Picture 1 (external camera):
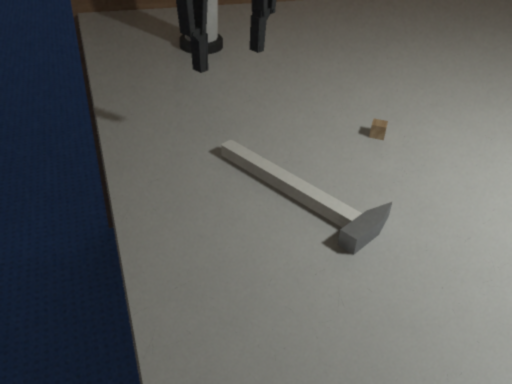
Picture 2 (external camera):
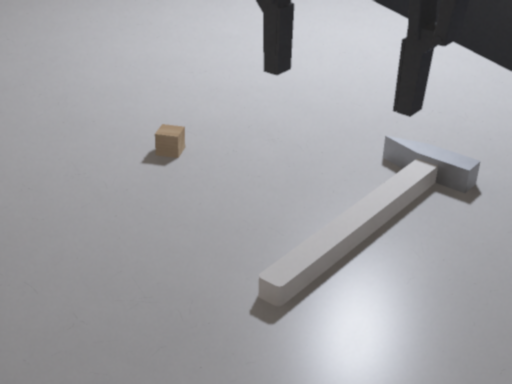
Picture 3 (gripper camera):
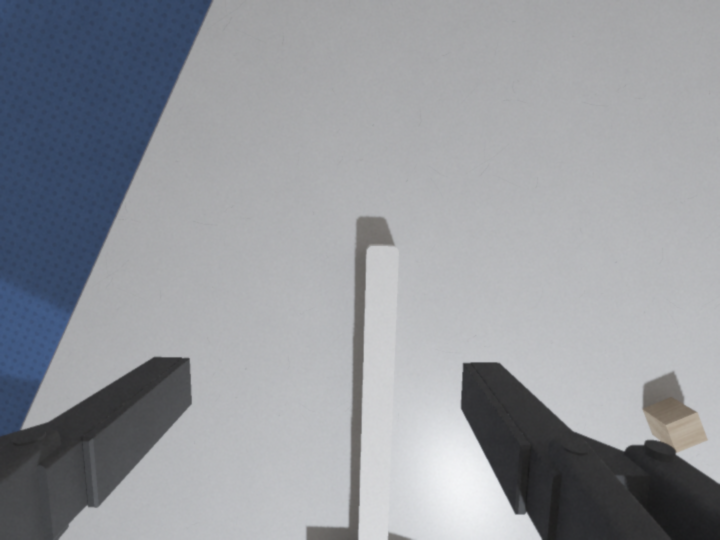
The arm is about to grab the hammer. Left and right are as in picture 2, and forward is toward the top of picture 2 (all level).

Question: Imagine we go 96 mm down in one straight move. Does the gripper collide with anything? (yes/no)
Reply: no
